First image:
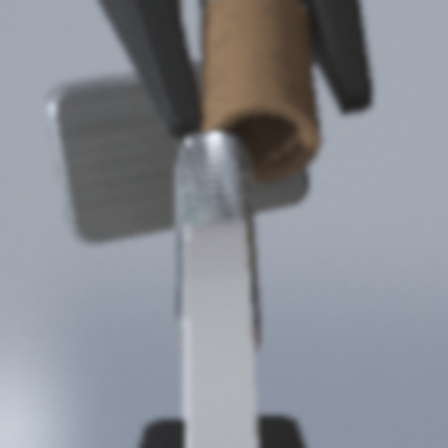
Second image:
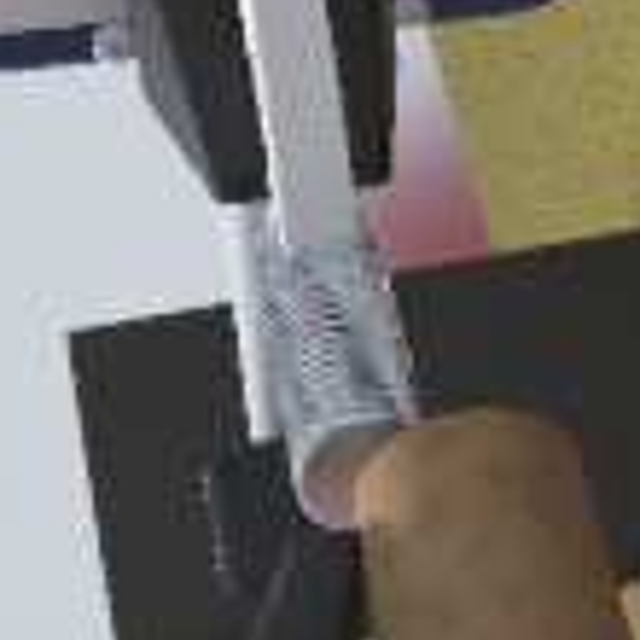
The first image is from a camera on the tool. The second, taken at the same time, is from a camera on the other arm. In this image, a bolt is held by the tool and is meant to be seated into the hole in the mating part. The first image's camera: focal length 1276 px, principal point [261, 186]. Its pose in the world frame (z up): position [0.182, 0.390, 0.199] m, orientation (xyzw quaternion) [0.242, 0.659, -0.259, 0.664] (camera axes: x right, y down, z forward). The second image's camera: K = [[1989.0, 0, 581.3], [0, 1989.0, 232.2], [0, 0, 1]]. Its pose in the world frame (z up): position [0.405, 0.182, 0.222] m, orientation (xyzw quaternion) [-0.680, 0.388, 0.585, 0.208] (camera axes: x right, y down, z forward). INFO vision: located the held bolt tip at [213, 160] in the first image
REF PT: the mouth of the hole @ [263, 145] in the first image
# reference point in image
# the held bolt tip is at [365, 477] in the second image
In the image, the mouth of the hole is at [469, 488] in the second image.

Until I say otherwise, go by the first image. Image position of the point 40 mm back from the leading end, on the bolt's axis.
[219, 382]

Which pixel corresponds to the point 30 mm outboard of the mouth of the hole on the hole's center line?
[278, 330]

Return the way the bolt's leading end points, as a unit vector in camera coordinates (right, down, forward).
[-0.05, -0.61, 0.79]

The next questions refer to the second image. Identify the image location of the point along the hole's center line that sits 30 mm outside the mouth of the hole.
[408, 216]

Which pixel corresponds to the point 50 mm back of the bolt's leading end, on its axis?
[299, 161]

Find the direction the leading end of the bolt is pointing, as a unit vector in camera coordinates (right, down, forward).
[0.21, 0.46, -0.86]

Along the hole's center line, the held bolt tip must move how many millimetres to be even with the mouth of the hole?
2.6 mm

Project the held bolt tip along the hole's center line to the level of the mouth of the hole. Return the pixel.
[370, 504]

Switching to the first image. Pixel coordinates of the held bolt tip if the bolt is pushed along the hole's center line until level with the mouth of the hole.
[212, 146]

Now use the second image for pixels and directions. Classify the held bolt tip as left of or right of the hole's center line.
left

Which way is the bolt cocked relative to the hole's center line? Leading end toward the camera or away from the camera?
toward

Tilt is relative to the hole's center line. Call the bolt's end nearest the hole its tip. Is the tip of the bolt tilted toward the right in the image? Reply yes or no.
yes

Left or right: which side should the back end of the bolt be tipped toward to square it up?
Right

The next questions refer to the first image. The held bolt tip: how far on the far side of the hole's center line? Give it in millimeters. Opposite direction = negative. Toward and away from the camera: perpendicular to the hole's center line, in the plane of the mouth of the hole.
-0.5

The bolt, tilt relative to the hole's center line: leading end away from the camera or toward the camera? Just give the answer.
away
